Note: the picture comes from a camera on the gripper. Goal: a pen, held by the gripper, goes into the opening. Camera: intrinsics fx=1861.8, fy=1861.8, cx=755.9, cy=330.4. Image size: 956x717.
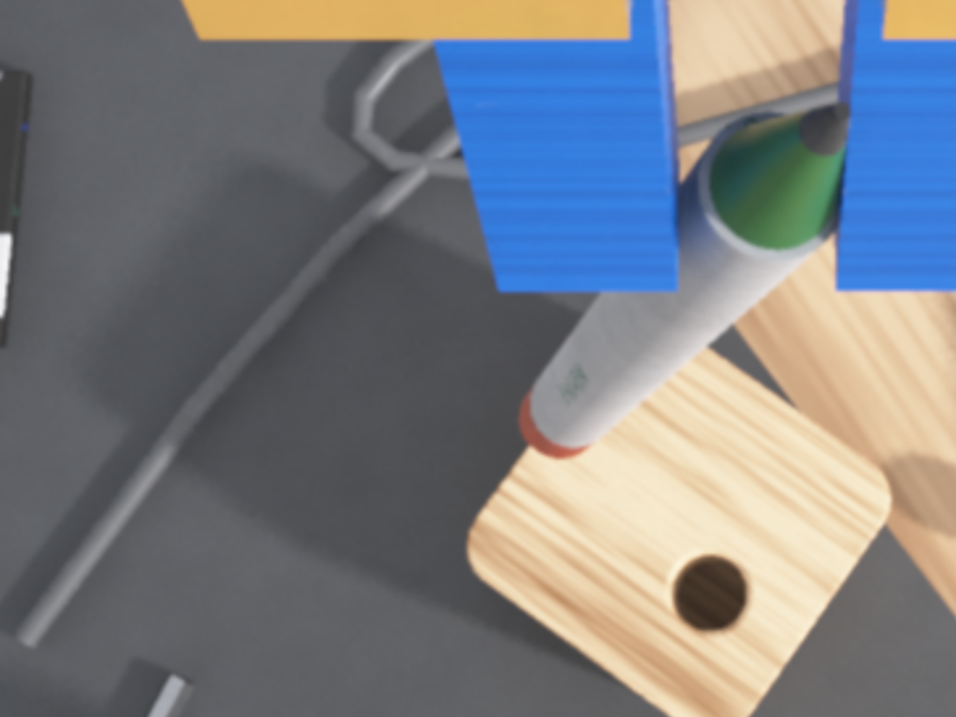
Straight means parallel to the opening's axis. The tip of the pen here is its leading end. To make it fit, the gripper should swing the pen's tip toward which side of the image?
Right
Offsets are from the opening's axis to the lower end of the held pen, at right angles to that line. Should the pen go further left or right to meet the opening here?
right
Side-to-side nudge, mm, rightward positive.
19 mm
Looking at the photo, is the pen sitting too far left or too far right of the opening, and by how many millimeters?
Too far left, 19 mm
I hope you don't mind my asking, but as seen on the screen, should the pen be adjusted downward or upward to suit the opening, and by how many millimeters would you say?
Downward, 22 mm
